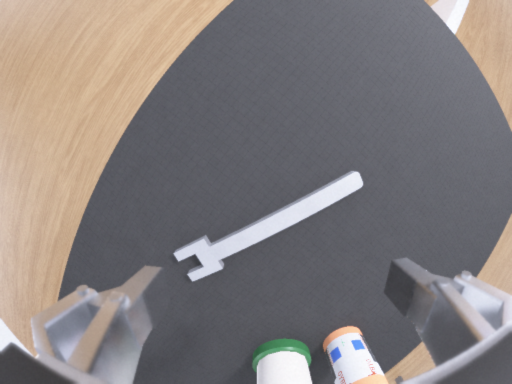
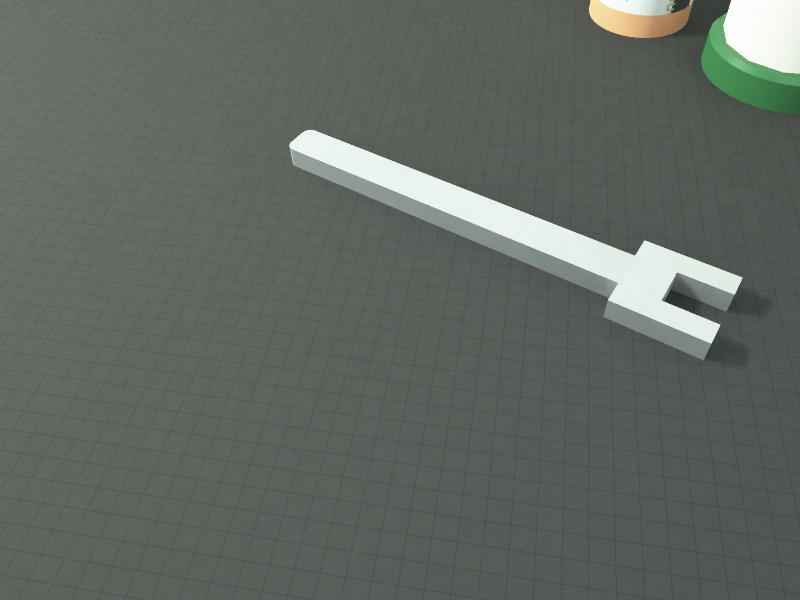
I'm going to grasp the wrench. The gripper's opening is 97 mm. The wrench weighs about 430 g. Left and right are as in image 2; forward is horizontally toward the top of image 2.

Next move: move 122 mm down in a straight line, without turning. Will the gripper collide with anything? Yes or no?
No
